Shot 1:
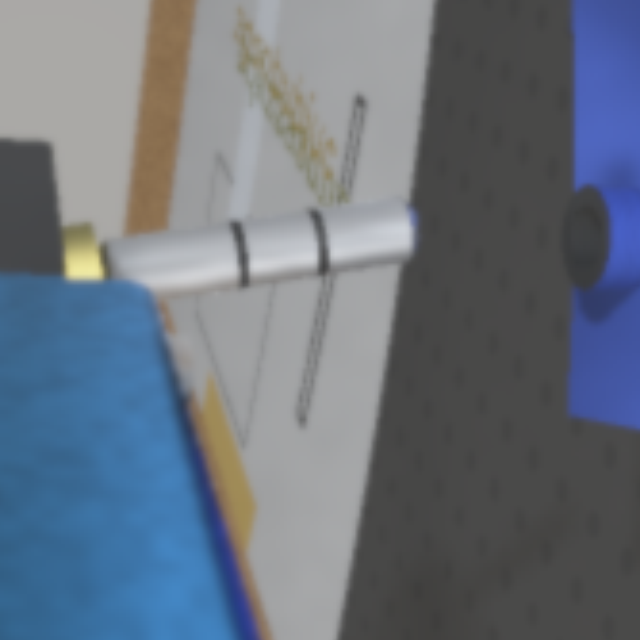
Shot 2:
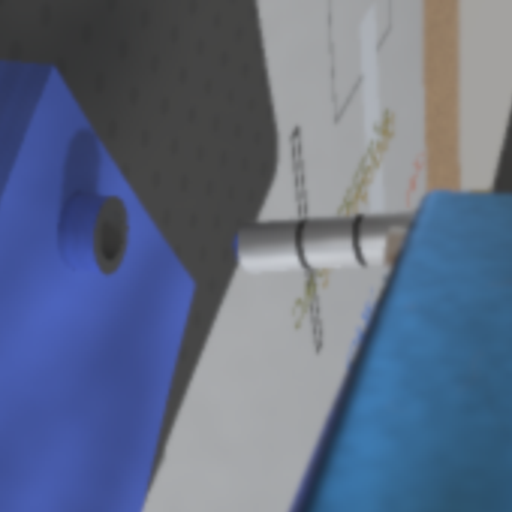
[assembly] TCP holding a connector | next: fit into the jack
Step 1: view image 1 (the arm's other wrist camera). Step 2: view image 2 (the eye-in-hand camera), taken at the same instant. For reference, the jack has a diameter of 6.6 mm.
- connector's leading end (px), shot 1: (411, 227)
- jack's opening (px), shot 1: (586, 237)
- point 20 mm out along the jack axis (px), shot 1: (400, 232)
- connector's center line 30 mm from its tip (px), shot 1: (98, 275)
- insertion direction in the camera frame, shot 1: [0.99, 0.05, 0.10]
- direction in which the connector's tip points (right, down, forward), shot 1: [0.99, -0.14, 0.03]
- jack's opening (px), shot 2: (111, 235)
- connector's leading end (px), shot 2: (241, 247)
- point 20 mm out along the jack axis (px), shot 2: (250, 253)
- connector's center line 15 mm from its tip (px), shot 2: (349, 240)
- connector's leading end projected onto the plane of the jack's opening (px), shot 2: (114, 231)
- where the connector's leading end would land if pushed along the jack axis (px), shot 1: (581, 232)
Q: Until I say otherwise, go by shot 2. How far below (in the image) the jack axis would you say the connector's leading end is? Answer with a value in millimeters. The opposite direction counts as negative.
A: -0.6
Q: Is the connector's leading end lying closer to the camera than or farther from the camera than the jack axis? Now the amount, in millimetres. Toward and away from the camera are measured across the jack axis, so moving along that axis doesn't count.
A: farther, 0.9 mm
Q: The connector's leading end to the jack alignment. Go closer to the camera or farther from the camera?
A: closer
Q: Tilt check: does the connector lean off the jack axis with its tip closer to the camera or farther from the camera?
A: farther
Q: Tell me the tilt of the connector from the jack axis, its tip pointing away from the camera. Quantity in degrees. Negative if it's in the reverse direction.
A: +7.2
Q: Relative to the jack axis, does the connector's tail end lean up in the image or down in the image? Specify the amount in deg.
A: up, 9.0°
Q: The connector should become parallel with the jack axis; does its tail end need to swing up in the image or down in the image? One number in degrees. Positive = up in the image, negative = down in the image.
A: -9.0
